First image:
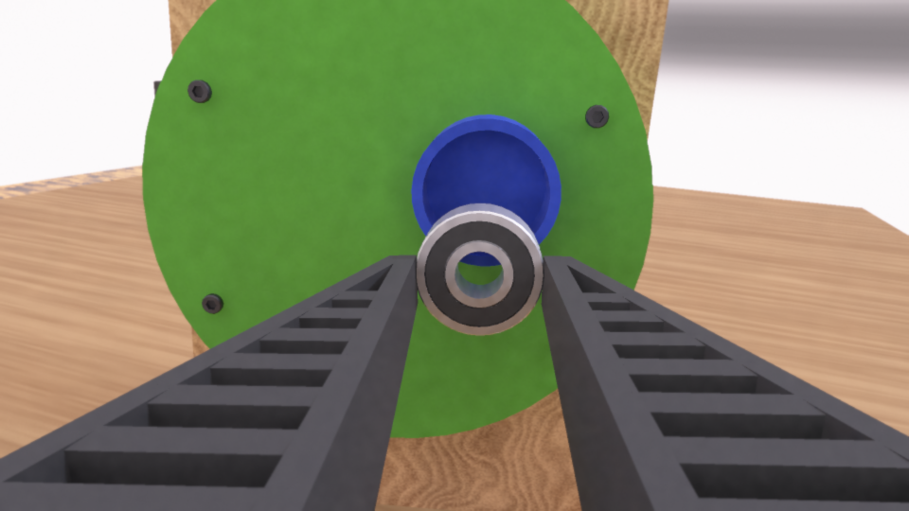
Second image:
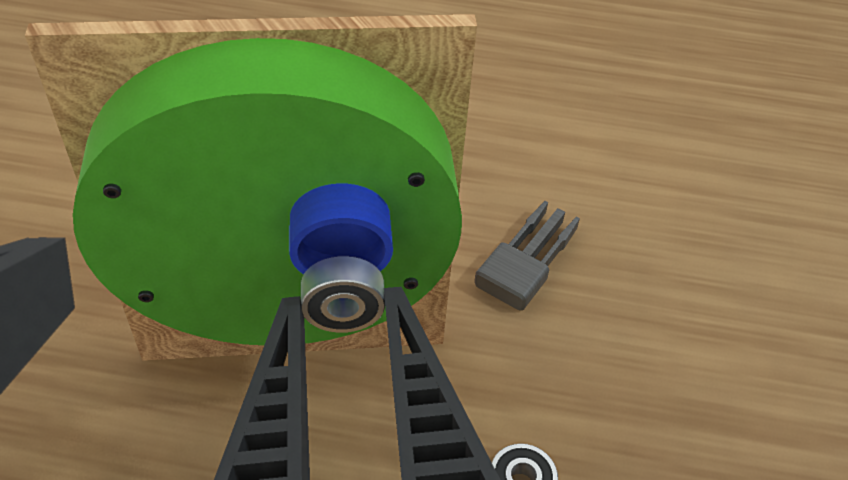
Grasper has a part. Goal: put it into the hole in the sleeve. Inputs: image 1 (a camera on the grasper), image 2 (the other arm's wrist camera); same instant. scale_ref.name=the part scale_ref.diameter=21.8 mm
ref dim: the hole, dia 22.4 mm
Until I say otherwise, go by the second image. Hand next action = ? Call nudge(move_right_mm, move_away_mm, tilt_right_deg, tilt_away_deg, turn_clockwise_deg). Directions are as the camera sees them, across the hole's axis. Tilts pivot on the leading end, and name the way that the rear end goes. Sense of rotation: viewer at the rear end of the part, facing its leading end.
nudge(0.1, -12.3, 1, 2, 0)
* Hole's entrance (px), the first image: (485, 195)
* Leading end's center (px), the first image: (480, 262)
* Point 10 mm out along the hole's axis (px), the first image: (485, 206)
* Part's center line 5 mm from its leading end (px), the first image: (479, 270)
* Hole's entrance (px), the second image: (341, 252)
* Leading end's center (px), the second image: (342, 283)
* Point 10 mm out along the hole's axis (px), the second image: (343, 283)
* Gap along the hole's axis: 1 mm
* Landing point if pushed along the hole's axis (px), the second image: (342, 281)
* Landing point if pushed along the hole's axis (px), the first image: (480, 261)
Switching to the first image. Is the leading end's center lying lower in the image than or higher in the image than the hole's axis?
Lower
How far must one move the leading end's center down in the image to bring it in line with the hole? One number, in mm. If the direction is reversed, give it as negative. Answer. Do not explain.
-12
